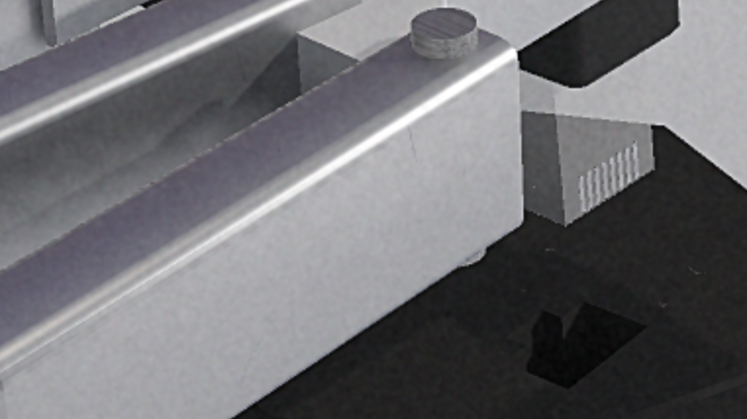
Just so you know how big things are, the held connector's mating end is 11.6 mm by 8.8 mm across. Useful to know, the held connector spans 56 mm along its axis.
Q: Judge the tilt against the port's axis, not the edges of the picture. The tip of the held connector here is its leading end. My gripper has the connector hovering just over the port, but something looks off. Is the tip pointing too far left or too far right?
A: Too far right.

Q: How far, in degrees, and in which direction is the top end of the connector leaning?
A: 3° to the left

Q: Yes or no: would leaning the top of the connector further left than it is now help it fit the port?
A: no

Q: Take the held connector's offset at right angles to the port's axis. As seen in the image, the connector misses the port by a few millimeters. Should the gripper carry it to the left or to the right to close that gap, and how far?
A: To the left, 1 mm

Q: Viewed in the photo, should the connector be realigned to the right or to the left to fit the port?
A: Left

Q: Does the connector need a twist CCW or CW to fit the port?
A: It needs a 6° twist CCW.

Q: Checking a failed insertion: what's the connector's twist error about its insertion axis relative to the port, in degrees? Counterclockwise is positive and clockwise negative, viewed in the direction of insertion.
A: -6°
